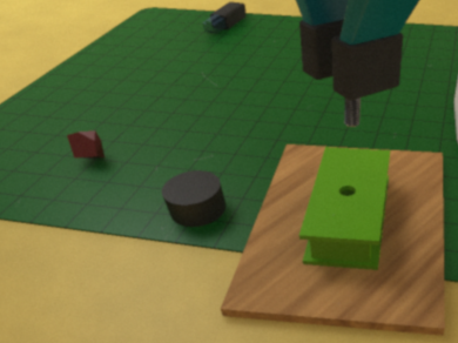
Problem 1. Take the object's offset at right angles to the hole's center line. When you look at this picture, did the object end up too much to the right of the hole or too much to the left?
right

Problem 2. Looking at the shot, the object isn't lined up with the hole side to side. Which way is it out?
Right

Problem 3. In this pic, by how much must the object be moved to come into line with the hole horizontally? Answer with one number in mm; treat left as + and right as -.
+2.5 mm
